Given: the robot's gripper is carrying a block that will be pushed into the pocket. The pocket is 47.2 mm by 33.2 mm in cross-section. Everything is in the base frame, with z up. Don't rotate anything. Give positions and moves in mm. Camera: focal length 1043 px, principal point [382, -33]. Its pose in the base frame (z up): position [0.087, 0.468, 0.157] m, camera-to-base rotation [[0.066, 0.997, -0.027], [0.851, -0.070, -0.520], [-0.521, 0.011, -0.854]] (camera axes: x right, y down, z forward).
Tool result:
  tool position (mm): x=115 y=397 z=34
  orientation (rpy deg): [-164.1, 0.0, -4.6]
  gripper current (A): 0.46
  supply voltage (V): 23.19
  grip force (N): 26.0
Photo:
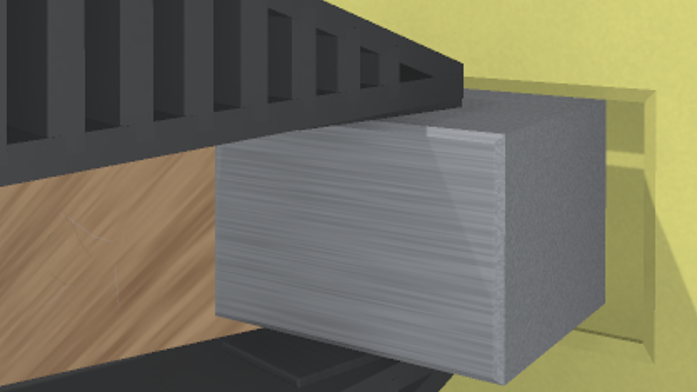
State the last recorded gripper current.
0.46 A
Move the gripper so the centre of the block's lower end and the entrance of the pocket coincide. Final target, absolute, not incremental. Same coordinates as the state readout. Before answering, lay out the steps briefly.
Now at x=115 y=397 z=34
Move by x=3 y=2 z=0
x: 115 + 3 = 118
y: 397 + 2 = 399
z: 34 + 0 = 34
=> x=118 y=399 z=34
